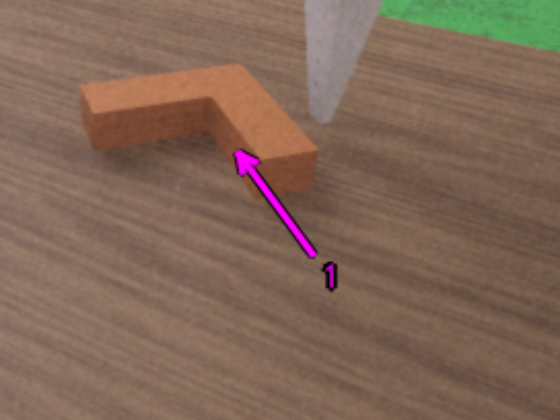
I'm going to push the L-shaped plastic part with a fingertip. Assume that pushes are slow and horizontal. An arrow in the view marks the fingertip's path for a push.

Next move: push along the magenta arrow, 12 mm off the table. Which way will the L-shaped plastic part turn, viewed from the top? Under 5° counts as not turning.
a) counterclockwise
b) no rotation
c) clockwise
b
